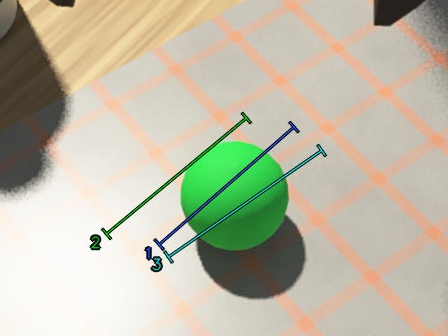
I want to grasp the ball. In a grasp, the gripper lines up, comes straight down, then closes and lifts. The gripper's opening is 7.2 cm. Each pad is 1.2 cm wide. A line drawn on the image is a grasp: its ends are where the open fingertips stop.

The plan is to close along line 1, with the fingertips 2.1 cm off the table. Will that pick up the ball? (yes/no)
yes
